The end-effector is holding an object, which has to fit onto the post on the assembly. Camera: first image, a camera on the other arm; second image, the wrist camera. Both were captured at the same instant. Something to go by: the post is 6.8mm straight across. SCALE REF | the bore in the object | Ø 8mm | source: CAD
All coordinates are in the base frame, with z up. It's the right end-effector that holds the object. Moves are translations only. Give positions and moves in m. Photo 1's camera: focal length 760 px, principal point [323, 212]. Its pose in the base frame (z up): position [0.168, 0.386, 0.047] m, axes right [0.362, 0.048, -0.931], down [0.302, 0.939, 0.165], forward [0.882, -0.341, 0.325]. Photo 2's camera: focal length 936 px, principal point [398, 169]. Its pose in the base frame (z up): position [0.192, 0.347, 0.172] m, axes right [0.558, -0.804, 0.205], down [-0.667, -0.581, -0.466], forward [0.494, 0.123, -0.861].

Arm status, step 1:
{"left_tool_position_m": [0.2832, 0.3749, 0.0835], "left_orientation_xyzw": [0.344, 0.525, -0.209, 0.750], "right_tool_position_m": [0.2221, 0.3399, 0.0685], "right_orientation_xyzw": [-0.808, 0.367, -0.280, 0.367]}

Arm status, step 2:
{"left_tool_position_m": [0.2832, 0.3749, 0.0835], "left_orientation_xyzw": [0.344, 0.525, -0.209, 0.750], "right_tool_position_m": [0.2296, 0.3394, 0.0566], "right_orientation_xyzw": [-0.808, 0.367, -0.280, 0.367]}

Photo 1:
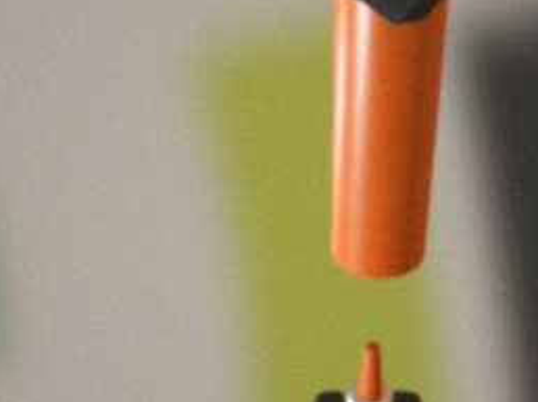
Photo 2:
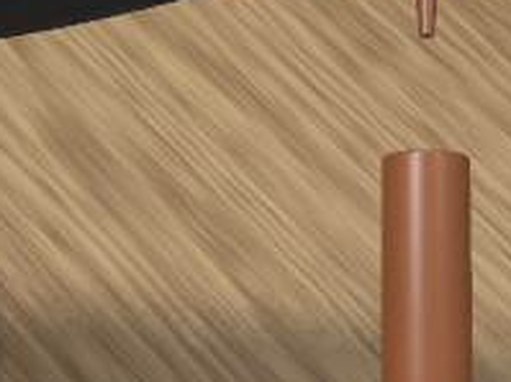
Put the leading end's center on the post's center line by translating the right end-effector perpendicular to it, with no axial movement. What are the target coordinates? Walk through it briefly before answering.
Now at [0.2296, 0.3394, 0.0566]
Move by [0.0002, -0.0003, 0.0001]
x: 0.2296 + 0.0002 = 0.2298
y: 0.3394 - 0.0003 = 0.3391
z: 0.0566 + 0.0001 = 0.0567
Final answer: [0.2298, 0.3391, 0.0567]
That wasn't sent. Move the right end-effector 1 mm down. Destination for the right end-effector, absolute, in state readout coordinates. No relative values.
[0.2296, 0.3394, 0.0556]
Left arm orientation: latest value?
[0.344, 0.525, -0.209, 0.750]
